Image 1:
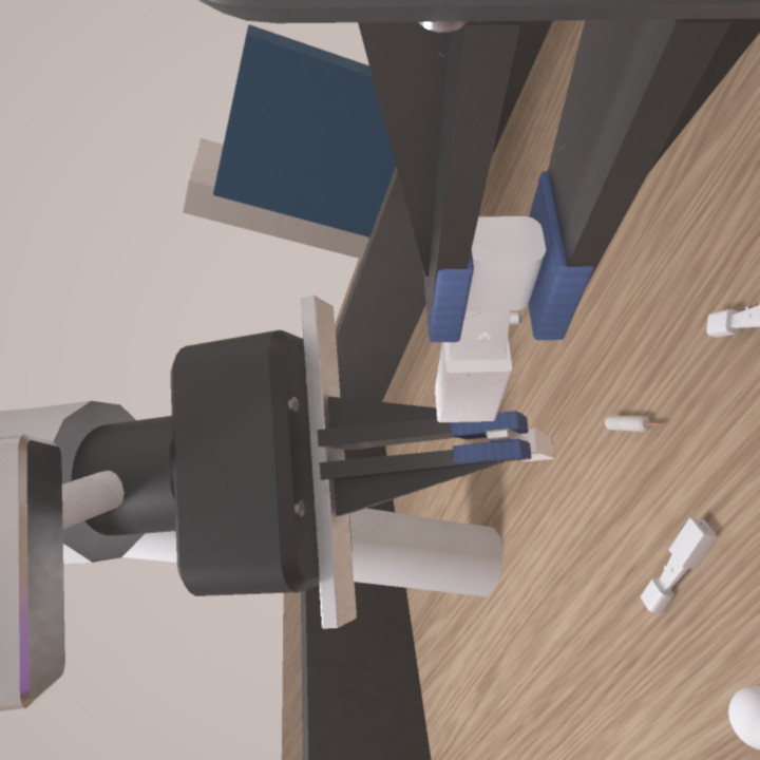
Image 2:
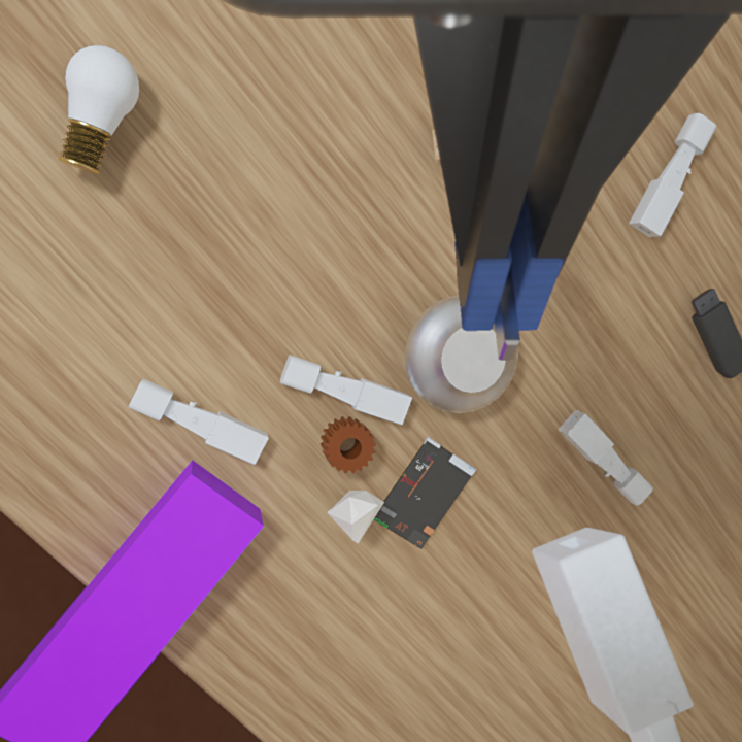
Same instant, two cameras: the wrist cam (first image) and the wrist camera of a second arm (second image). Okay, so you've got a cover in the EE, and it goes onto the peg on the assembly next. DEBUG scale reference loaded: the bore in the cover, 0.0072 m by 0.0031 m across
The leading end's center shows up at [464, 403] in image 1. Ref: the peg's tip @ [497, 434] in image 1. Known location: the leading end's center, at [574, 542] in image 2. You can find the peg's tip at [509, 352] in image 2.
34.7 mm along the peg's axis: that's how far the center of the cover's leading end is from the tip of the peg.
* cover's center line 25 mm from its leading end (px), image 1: [477, 351]
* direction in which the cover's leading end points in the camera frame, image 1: [-0.01, 0.49, 0.87]
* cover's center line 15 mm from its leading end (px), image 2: [612, 637]
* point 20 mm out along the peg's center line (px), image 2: [521, 457]
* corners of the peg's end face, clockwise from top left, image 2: [507, 344], [517, 344], [511, 360], [501, 360]
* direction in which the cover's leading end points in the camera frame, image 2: [-0.35, -0.93, 0.11]
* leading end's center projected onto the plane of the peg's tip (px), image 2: [545, 346]
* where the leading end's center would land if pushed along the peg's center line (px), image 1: [487, 415]
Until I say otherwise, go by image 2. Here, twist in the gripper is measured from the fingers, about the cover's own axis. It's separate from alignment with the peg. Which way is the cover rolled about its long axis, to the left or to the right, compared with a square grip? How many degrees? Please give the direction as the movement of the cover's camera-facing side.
0°
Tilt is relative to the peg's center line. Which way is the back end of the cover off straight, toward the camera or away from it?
Away from the camera, by 25°.
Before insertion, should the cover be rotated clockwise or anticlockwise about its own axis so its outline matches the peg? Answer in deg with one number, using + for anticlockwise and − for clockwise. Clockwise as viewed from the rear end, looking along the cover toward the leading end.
0
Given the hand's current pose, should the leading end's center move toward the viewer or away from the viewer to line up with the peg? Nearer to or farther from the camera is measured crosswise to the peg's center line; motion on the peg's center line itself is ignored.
away
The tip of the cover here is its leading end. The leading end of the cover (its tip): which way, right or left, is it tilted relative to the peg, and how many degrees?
Left, 14°
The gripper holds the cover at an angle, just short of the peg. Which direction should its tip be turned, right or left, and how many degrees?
Right, 14 degrees
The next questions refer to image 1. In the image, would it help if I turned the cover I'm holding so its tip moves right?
Yes
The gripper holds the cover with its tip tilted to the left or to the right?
The tip is tilted to the left.
